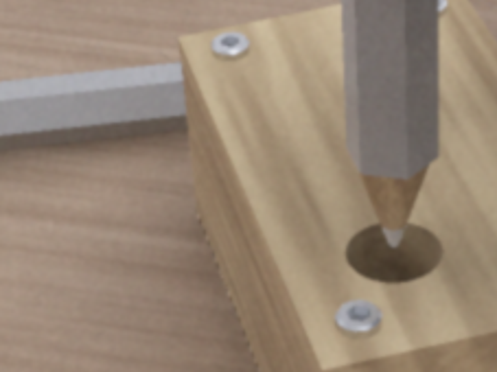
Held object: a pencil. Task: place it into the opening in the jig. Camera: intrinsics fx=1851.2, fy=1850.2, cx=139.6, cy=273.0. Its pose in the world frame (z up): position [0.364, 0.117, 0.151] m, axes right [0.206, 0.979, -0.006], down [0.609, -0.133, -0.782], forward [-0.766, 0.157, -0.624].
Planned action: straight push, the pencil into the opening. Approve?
Yes. It's lined up and straight, so slide it straight in.

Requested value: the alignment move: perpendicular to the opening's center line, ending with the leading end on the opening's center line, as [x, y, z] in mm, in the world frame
[0.0, 0.0, 0.0]

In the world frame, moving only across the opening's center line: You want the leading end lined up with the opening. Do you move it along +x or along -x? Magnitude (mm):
0.0 mm

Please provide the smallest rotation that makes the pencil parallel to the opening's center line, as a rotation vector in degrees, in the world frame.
[0, 0, 0]

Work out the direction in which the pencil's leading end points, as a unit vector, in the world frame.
[0.00, 0.10, -1.00]

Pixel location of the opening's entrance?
(393, 251)

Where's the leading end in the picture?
(394, 244)

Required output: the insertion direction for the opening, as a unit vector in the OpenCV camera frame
[0.10, 0.76, 0.64]

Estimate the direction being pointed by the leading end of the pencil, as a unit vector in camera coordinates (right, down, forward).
[0.10, 0.76, 0.64]

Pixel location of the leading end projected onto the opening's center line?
(393, 244)

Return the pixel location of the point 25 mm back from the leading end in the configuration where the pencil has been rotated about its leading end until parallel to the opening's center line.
(389, 47)

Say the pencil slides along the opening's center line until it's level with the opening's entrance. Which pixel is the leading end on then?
(394, 251)
